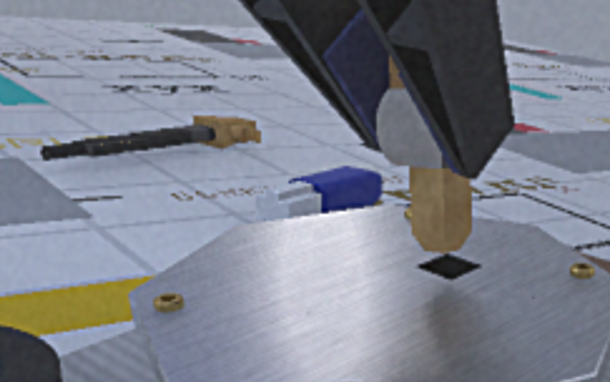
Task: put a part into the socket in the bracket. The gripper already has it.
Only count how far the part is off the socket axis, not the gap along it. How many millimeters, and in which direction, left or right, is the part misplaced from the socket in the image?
1.3 mm, left
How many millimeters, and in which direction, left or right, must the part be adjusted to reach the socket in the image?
1.3 mm, right
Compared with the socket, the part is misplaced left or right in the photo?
Left
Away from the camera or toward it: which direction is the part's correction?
Away from the camera.
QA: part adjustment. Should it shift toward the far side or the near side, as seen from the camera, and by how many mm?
Far side, 3.1 mm
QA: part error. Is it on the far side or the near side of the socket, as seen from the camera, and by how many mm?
Near side, 3.1 mm
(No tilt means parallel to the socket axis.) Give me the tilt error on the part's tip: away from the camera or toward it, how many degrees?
Toward the camera, 11.6°
